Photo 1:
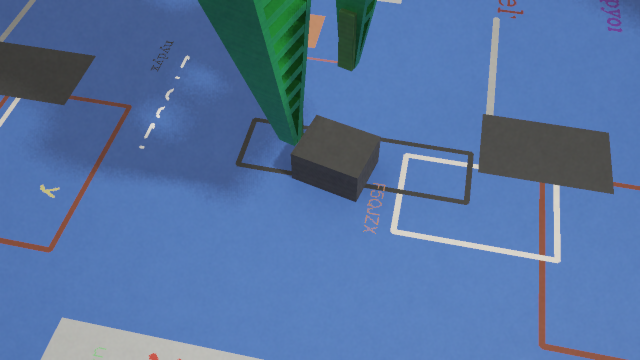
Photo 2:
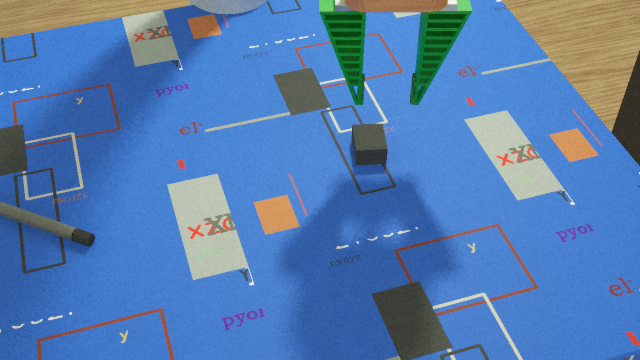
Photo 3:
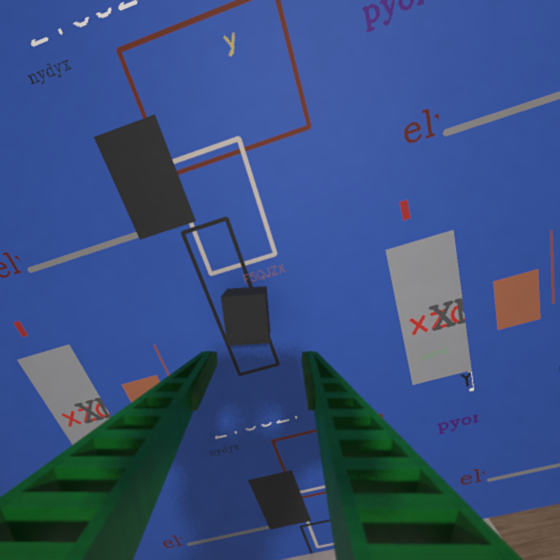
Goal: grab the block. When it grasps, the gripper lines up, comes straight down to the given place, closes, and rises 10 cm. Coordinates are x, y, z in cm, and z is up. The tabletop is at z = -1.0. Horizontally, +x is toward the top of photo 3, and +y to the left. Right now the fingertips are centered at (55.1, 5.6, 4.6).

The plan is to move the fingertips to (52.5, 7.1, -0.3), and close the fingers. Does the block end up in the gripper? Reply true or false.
false

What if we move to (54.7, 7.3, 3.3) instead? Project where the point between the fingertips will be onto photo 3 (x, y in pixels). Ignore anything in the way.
(230, 350)

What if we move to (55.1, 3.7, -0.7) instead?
(296, 312)

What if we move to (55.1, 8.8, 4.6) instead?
(188, 357)

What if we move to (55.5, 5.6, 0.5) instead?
(265, 313)

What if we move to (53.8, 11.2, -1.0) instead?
(186, 329)

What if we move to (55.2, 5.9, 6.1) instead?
(249, 376)

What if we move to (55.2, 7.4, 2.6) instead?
(228, 333)
